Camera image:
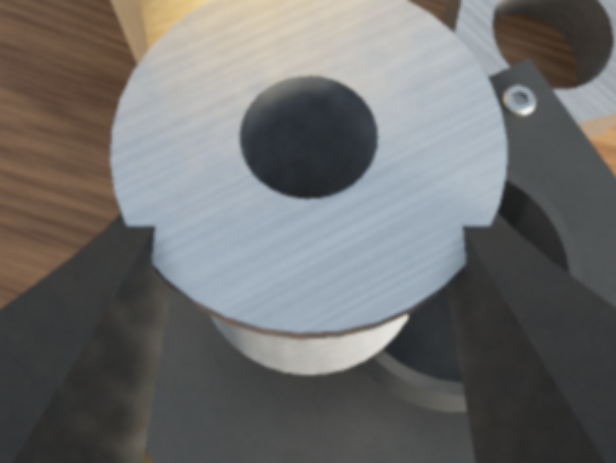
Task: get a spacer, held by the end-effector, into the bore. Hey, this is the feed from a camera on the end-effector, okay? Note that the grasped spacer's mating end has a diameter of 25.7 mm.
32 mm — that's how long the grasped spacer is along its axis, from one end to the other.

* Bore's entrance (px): (456, 266)
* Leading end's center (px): (309, 260)
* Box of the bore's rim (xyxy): [344, 164, 569, 382]
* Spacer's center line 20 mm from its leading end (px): (308, 189)
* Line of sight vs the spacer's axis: 20°
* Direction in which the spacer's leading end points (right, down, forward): [0.00, 0.53, 0.85]
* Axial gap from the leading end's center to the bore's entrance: 1.5 mm
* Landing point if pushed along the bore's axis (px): (309, 265)
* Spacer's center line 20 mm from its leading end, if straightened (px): (308, 189)
